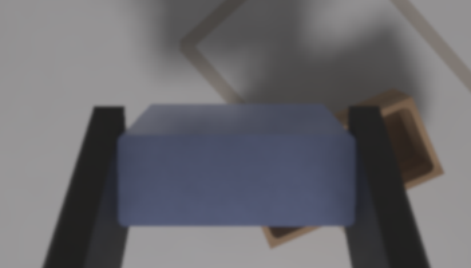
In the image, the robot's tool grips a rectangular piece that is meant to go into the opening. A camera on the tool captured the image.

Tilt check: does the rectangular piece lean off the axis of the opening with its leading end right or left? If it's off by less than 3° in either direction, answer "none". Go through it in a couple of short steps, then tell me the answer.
Leading end at [236, 138]
30 mm back along its center line: [236, 167]
If it were straight, that would be at [237, 166]
The difference has a component of 0.4 px left
At about 6.04 px/mm, that's 0.4 / 6.04 = 0.1 mm
Its tail end leans asin(0.1 / 30) = 0° that way
Answer: none

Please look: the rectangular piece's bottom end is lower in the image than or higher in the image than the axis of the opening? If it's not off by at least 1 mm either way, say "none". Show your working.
Leading end at [236, 138], opening at [340, 173]
Gap along the axis ≈ 3.3 mm
Pushed straight in, it lands at [236, 135]
Its miss has a component of 37.9 px up in the image
Scale that way ≈ 4.77 px/mm
Offset = 37.9 / 4.77 = 7.9 mm
Answer: higher

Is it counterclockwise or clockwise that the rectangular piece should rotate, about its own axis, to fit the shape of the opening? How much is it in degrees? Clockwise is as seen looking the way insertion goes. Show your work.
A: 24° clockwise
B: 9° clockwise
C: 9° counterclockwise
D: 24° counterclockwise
Across its leading end, its midline runs from [148, 138] to [325, 138]
Matched to the opening, that would run from [155, 173] to [318, 102]
So it's rolled about 24° clockwise
Answer: D
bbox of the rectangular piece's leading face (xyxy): [147, 103, 325, 172]
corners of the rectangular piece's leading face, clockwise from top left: [147, 103], [325, 103], [325, 172], [148, 172]
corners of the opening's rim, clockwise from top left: [245, 176], [408, 105], [436, 170], [274, 240]
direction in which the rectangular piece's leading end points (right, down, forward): [-0.01, -0.06, 1.00]
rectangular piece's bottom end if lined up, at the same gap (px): [343, 176]
